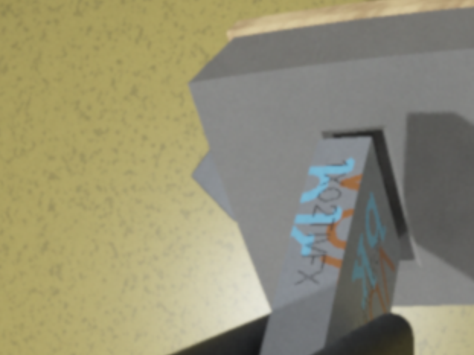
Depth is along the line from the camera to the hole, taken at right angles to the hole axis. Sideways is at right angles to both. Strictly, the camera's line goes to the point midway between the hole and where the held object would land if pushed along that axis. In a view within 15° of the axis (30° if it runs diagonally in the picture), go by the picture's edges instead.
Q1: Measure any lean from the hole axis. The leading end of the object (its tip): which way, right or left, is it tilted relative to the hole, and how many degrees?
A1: Left, 11°
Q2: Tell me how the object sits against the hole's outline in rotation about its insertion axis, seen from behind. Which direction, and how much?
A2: Clockwise, 5 degrees
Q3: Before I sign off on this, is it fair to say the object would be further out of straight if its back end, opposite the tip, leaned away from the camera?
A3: Yes
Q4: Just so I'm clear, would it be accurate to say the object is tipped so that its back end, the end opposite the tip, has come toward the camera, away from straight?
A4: No
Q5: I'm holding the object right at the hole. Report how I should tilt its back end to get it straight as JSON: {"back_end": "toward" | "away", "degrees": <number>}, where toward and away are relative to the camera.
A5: {"back_end": "toward", "degrees": 10}
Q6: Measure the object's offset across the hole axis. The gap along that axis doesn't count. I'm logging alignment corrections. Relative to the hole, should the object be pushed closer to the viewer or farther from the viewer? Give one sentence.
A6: It should be pushed farther from the viewer.
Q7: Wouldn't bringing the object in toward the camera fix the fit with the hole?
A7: No
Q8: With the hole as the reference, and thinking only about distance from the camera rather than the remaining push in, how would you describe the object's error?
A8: Closer to the camera than the target
